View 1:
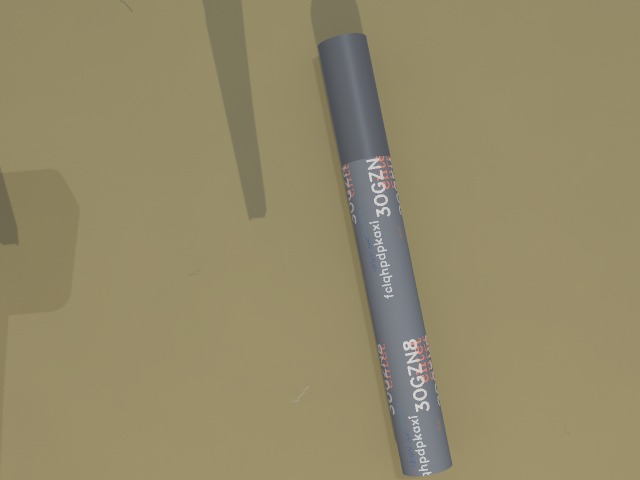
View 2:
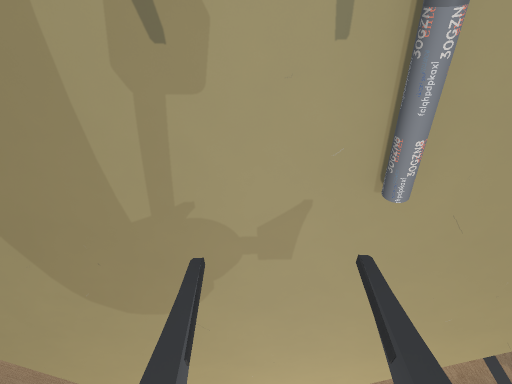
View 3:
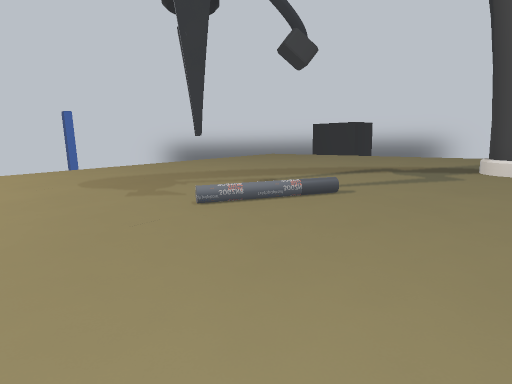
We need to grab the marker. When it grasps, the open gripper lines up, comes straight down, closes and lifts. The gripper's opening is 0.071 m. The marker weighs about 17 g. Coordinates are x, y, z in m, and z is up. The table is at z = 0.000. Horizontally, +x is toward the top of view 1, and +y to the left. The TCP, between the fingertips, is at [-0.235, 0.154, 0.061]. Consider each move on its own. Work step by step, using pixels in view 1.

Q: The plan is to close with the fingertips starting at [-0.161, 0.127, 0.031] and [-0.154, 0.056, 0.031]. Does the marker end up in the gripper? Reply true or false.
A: Open fingertips: [270, 241] and [510, 216]
Their height above the table: 0.031 m
Way in: clear.
Between the pads: nothing. They close 0.015 m short of it.
Answer: false

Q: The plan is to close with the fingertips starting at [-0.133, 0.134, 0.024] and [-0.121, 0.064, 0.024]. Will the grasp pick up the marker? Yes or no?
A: Open fingertips: [247, 149] and [477, 111]
Their height above the table: 0.024 m
Way in: clear.
Between the pads: nothing. They close 0.008 m short of it.
Answer: No

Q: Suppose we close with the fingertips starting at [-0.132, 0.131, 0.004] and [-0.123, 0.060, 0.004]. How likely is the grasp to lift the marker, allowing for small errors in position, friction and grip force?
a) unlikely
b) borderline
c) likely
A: Open fingertips: [264, 155] and [477, 128]
Their height above the table: 0.004 m
Way in: clear.
The fingers overlap it by 0.012 m from their tips.
Width at the pads: 0.015 m
Once gripped, the pads press on it head-on.
Weight: about 17 g
Center of mass: [383, 251], 0.037 m horizontally from the middle of where it's gripped
The pads can hold that.
Answer: c
